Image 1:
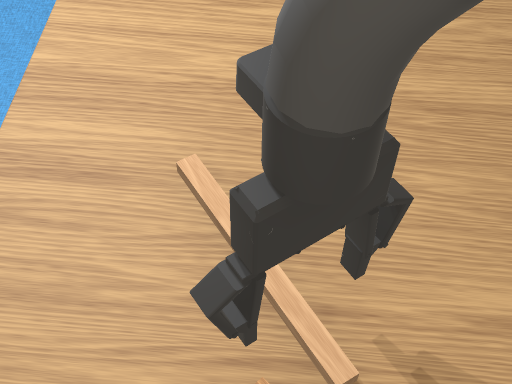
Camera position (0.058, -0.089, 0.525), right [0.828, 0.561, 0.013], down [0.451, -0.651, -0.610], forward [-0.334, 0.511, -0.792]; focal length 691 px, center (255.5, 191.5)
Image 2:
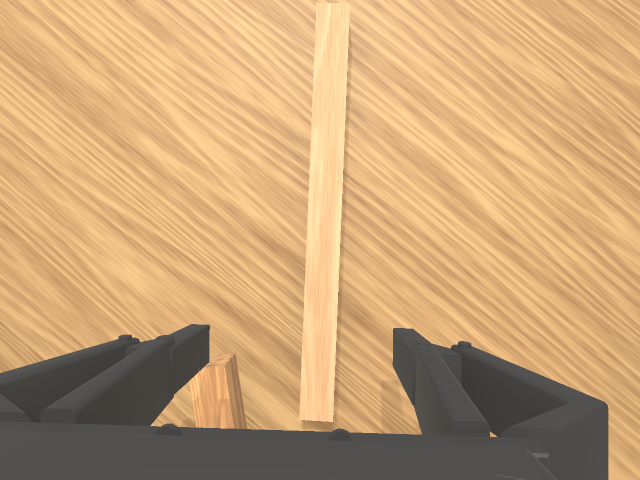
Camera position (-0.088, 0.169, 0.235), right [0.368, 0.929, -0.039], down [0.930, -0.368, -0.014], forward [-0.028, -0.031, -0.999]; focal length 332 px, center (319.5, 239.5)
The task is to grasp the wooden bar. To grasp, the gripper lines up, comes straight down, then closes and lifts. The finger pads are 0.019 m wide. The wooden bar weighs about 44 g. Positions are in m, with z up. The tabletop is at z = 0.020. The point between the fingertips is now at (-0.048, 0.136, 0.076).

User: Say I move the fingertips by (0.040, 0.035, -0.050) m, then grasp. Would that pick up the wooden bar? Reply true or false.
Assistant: false

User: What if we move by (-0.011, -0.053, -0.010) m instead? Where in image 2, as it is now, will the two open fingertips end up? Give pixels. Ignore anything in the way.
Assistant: (115, 354) and (283, 358)

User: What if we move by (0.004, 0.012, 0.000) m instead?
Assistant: (235, 343) and (419, 347)

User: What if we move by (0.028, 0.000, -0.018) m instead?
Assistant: (240, 382) and (406, 386)

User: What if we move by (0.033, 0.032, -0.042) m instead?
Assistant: (303, 355) and (451, 358)

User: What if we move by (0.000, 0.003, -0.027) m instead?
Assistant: (232, 327) and (389, 330)

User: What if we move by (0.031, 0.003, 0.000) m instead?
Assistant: (237, 402) and (422, 407)

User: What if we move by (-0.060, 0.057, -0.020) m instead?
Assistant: (279, 192) and (443, 192)

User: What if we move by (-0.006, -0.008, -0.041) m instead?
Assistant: (219, 318) and (364, 321)
